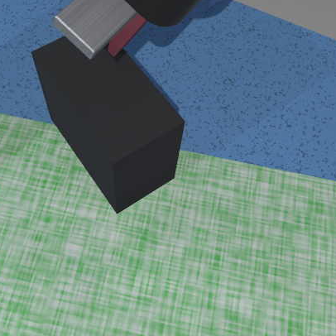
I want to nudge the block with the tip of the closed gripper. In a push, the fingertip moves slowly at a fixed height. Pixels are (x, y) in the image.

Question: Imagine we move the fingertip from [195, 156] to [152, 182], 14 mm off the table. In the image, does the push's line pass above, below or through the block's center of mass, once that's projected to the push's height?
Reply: Below it

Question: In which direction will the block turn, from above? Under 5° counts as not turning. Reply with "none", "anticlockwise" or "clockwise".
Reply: clockwise
